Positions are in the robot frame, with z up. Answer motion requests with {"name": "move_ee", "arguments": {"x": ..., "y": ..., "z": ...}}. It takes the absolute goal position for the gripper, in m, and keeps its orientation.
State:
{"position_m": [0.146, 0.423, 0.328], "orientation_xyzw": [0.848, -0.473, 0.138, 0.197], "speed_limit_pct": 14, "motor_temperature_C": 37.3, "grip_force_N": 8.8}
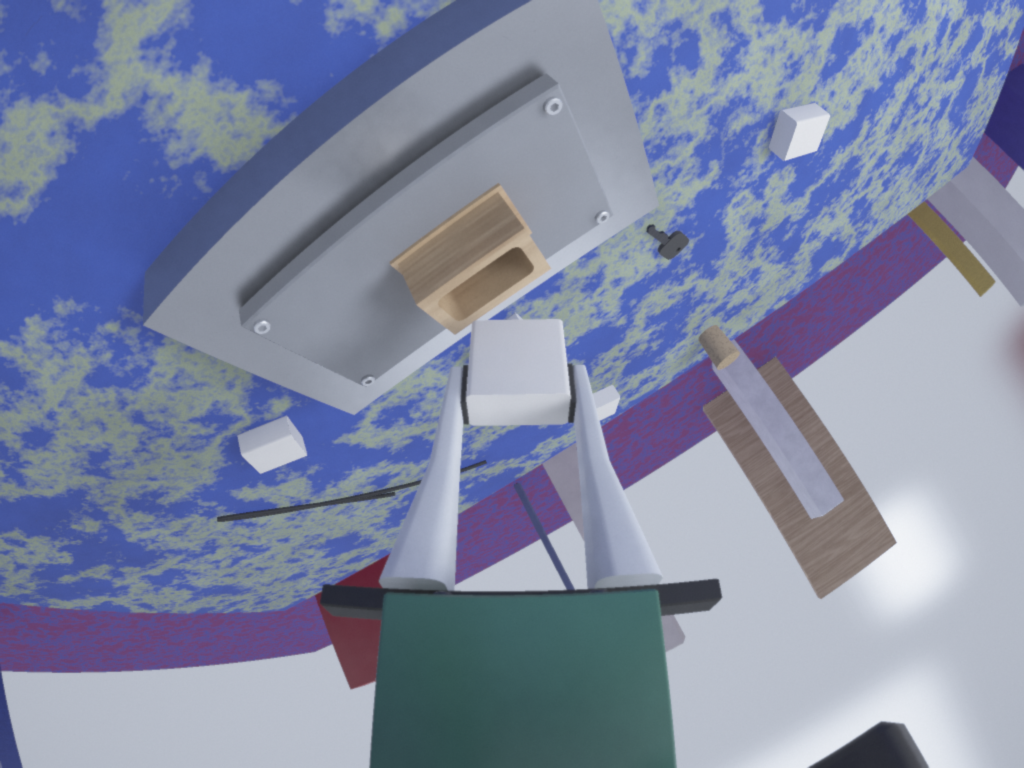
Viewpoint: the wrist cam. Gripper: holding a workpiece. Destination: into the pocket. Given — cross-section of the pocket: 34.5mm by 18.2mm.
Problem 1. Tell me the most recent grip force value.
8.8 N
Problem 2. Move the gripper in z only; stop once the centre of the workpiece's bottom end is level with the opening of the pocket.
{"name": "move_ee", "arguments": {"x": 0.146, "y": 0.423, "z": 0.312}}
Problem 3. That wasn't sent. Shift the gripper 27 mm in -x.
{"name": "move_ee", "arguments": {"x": 0.119, "y": 0.423, "z": 0.328}}
